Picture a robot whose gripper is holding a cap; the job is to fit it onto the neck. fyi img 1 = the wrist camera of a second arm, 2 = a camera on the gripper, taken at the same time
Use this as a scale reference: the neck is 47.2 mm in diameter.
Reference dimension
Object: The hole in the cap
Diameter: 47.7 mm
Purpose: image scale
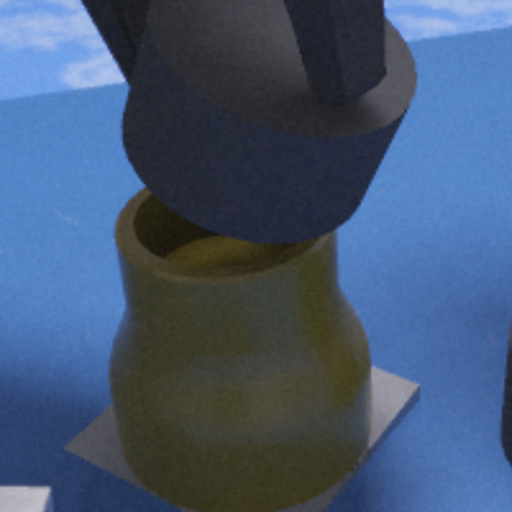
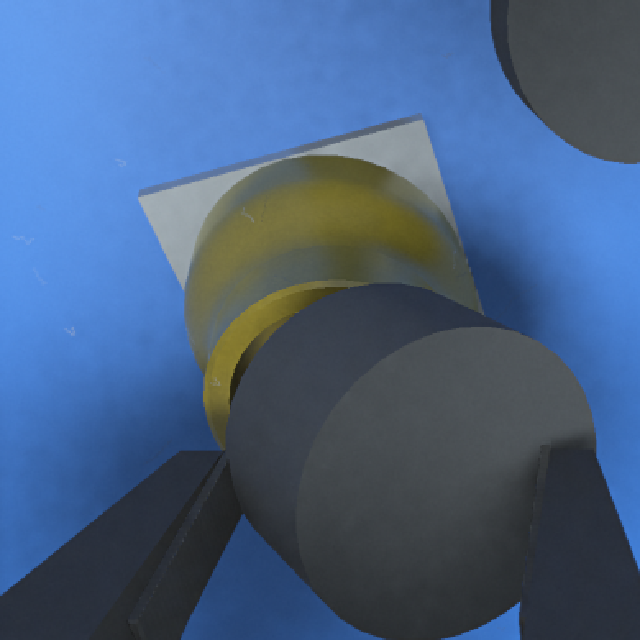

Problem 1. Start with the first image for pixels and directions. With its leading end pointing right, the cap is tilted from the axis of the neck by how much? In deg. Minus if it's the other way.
-18
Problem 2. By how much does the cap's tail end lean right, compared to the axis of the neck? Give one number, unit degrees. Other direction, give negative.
18
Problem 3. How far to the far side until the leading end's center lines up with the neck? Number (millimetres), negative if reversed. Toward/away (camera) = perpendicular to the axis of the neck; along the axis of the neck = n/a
2.6
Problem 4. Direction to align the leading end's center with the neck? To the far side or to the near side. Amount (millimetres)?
Far side, 2.6 mm
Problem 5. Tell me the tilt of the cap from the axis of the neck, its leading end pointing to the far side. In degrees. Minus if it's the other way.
16
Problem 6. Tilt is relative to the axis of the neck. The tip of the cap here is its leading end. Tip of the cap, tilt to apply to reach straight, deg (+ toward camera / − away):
16°
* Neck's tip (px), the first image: (224, 214)
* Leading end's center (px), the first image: (246, 147)
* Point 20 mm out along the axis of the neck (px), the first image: (215, 130)
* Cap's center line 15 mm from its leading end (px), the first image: (266, 91)
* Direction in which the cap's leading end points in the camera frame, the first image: [-0.25, 0.70, 0.67]
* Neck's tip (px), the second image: (342, 404)
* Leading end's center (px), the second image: (377, 431)
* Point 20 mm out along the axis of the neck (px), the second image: (346, 458)
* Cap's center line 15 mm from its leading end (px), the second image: (420, 462)
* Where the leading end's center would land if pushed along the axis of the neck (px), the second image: (372, 387)
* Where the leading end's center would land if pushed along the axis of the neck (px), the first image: (252, 218)
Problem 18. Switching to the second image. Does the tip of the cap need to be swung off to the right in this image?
Yes.
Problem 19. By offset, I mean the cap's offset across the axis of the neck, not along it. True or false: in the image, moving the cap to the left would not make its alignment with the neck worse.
True
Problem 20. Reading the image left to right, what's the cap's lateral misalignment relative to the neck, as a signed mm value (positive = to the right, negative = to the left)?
+5.5 mm
